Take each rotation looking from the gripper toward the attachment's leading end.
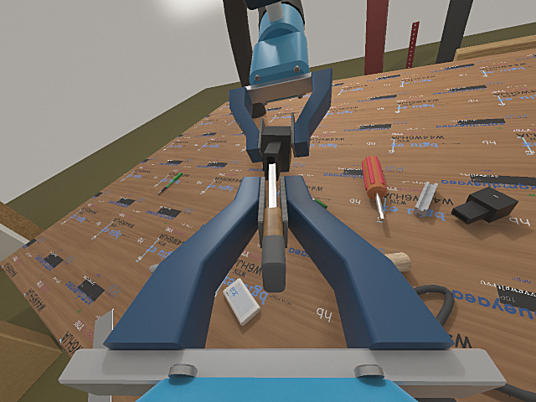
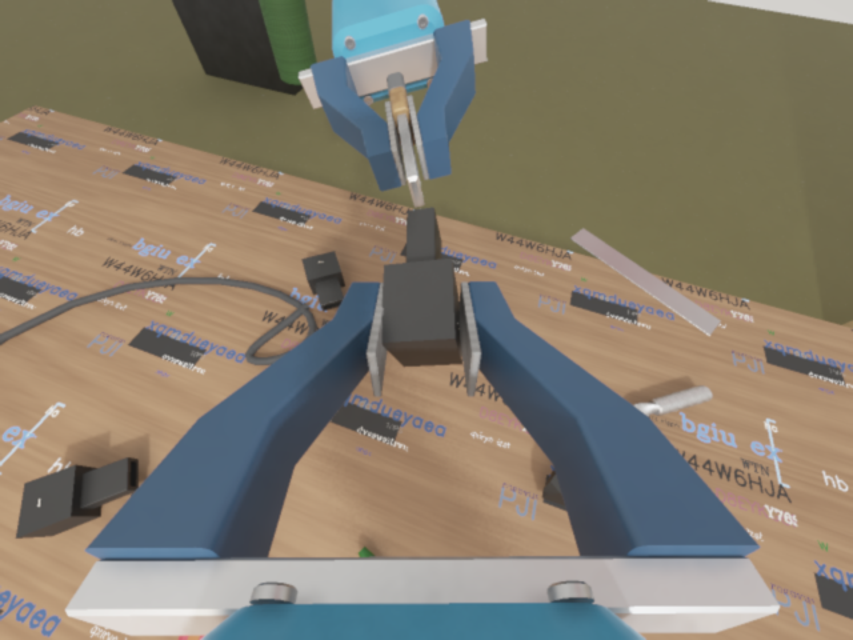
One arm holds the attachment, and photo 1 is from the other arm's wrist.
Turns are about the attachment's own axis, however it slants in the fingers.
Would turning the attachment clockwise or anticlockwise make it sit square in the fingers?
Clockwise
